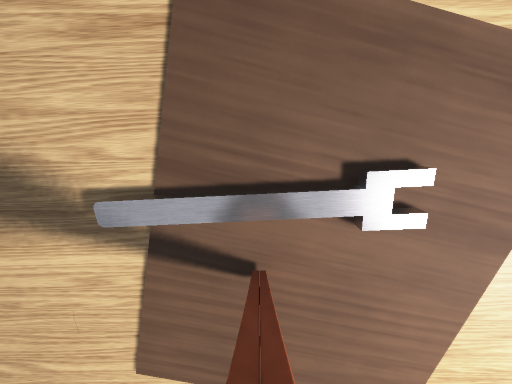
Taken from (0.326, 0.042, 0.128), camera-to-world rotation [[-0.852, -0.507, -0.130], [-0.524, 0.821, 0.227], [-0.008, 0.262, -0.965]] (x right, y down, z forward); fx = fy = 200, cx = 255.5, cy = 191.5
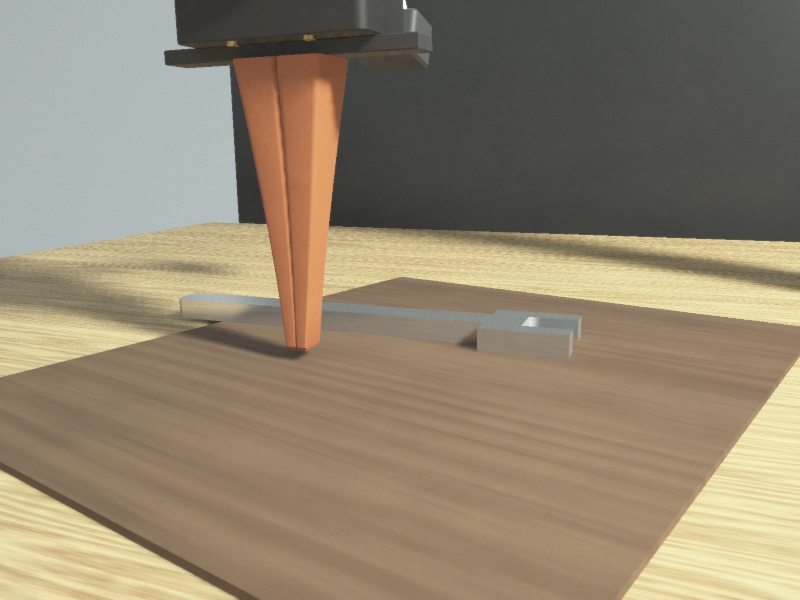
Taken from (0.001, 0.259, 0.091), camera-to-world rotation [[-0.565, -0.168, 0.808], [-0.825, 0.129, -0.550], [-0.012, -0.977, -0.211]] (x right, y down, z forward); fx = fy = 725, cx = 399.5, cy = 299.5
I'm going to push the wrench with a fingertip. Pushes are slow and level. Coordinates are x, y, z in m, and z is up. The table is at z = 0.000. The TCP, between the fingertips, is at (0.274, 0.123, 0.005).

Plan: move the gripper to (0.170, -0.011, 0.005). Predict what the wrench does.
It slides along with almost no turn.

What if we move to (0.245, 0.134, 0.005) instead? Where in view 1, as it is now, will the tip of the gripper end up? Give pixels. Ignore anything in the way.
(285, 304)

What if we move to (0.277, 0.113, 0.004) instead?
(263, 263)
